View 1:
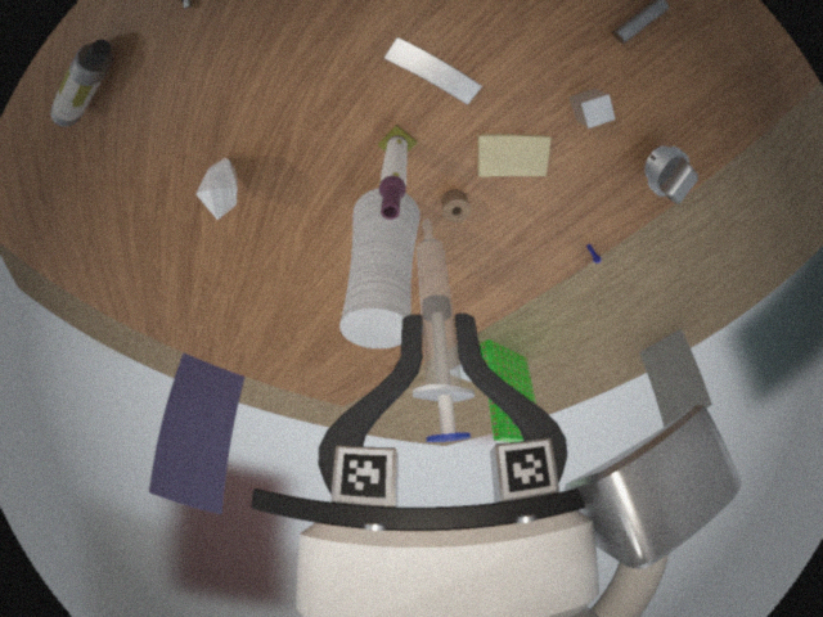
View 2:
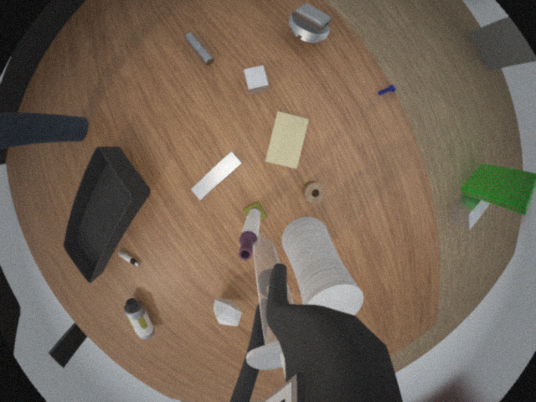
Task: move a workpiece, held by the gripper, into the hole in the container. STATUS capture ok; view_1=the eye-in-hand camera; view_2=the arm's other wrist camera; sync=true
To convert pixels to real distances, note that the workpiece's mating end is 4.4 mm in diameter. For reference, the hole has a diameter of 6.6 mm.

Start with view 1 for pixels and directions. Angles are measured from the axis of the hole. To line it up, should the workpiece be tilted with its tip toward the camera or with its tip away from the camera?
Tilt it 7° with its tip away from the camera.

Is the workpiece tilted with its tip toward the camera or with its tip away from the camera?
It's tilted 7° with its tip toward the camera.

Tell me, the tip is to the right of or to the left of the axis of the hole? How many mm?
18.0 mm right

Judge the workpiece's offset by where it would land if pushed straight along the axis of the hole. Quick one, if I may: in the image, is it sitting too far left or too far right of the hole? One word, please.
right

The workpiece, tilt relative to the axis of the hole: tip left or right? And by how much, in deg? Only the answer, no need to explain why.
2° left

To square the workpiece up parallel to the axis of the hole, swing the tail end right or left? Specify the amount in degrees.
2° left

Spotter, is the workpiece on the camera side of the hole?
No

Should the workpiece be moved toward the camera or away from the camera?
toward the camera
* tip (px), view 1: x=427, y=221
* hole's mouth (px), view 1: x=390, y=212
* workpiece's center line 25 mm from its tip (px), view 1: x=431, y=259
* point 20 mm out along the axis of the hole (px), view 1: x=387, y=237
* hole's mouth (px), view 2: x=245, y=254
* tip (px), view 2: x=260, y=235
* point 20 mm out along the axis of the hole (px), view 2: x=241, y=270
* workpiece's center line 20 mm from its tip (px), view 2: x=263, y=249
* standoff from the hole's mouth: 0.6 mm
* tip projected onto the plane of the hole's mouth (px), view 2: x=260, y=234
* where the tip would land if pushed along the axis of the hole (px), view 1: x=427, y=220

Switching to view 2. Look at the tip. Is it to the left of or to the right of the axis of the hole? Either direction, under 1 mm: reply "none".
right

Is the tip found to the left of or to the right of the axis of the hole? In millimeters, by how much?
8.1 mm right
